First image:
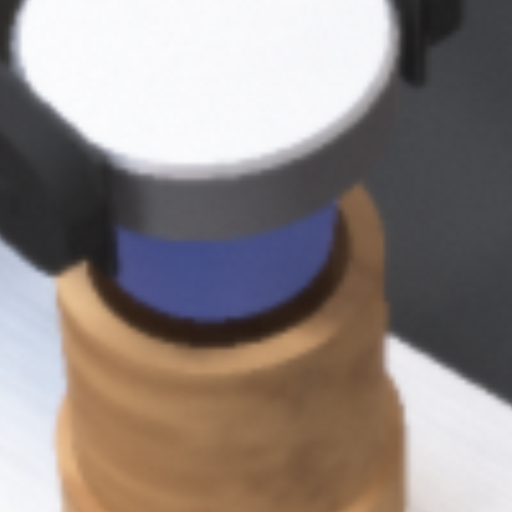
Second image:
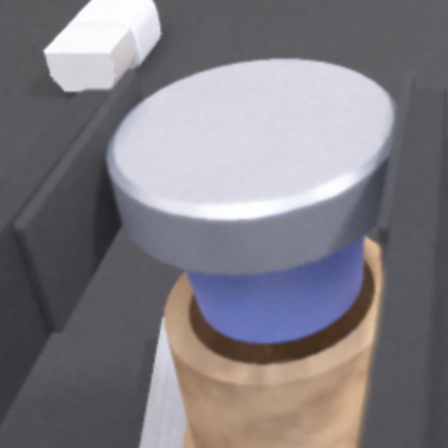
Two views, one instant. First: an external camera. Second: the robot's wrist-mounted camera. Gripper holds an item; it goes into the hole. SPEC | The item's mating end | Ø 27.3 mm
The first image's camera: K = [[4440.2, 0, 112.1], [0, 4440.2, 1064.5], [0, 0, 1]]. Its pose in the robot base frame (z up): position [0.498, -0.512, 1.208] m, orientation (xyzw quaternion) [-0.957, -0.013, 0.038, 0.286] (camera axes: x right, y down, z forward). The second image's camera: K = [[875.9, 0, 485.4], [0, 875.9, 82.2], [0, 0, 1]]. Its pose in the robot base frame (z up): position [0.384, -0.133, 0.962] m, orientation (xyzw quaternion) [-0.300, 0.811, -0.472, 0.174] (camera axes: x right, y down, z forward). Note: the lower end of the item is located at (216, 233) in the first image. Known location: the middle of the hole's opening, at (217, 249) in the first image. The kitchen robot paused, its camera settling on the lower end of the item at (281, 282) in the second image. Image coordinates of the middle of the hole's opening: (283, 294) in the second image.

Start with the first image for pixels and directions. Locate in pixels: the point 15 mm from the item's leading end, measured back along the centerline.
(210, 128)
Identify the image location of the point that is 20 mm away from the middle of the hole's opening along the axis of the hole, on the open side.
(208, 108)
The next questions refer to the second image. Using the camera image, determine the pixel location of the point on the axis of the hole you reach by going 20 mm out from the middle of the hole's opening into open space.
(267, 187)
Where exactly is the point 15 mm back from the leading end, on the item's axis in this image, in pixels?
(269, 202)
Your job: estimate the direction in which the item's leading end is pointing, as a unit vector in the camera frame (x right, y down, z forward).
[0.00, 0.87, 0.49]
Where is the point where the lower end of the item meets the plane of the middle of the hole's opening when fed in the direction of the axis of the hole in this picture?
(283, 294)
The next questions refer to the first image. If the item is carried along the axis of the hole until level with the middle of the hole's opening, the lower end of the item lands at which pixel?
(217, 249)
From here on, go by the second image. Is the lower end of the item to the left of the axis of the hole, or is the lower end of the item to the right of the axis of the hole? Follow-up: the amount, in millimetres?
0.0 mm
